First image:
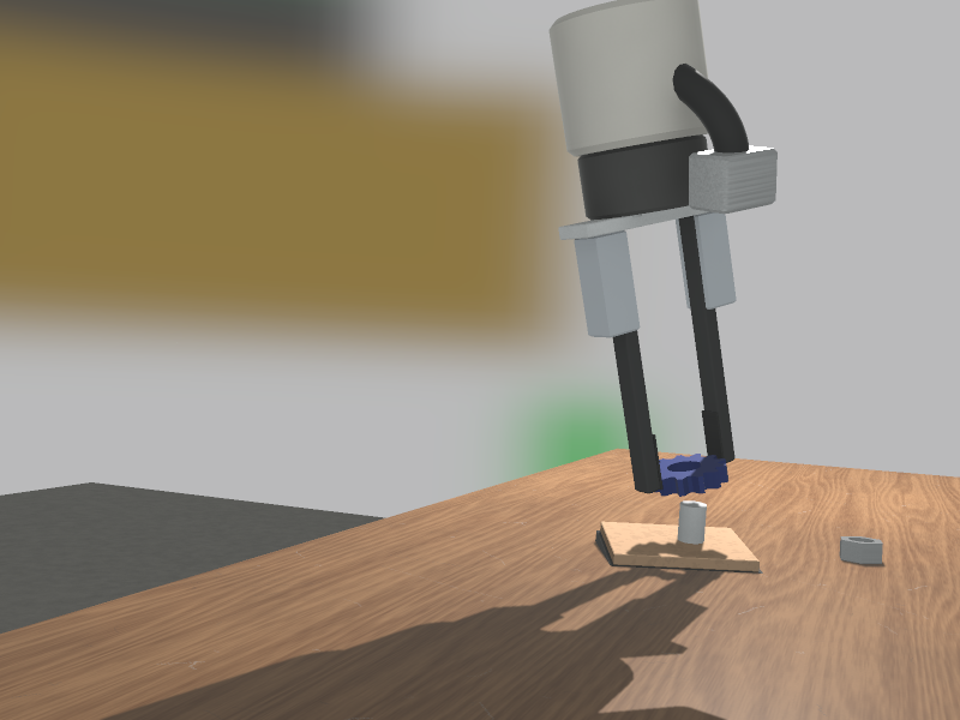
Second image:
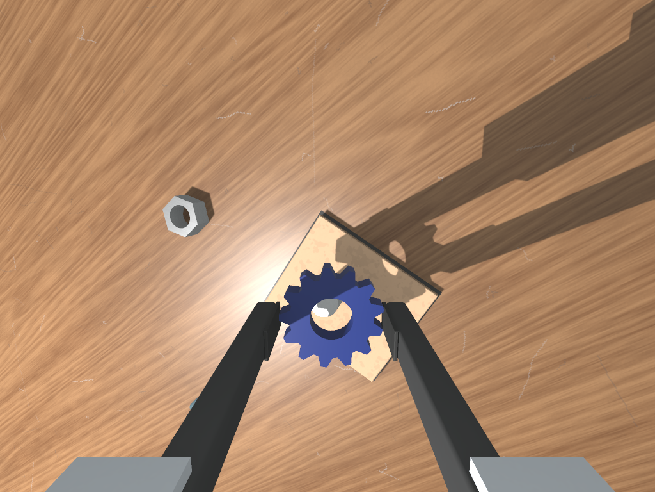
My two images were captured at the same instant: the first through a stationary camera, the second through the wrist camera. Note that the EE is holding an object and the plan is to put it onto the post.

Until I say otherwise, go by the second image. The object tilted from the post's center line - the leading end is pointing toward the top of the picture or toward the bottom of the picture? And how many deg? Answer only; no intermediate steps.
Up, 5 deg
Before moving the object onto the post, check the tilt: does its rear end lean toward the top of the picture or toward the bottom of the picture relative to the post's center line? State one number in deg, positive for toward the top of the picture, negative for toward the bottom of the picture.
-5
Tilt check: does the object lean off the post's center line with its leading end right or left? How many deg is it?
Left, 12 deg
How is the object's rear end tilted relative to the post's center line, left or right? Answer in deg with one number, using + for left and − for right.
-12
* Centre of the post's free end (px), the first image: (693, 504)
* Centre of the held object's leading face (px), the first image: (686, 482)
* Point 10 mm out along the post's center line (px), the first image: (694, 484)
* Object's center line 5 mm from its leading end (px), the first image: (685, 472)
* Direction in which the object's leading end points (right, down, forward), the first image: [0.17, 0.97, 0.16]
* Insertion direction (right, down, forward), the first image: [-0.05, 0.99, 0.12]
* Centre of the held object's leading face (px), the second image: (331, 311)
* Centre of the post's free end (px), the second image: (323, 303)
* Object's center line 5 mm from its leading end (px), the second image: (331, 316)
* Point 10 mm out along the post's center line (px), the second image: (318, 309)
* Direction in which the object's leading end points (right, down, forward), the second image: [0.00, -0.19, 0.98]
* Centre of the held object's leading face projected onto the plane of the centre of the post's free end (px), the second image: (336, 303)
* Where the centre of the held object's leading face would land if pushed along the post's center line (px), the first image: (684, 505)
